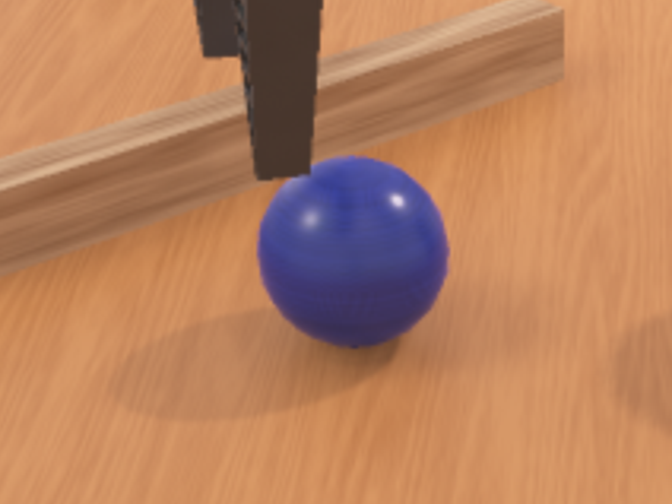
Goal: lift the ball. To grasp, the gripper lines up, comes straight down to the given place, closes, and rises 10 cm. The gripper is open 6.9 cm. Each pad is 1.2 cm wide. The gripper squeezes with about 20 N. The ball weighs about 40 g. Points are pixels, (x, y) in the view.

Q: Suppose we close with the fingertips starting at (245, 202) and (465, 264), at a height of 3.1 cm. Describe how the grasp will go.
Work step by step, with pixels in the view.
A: Way in: clear.
The fingers overlap it by 1.9 cm from their tips.
Width at the pads: 4.7 cm
Once gripped, the pads press on it about 10° from head-on.
Weight: about 40 g
Center of mass: (353, 252), 0.1 cm horizontally from the middle of where it's gripped
The pads can hold that.
Answer: It's held firmly, and lifts cleanly.
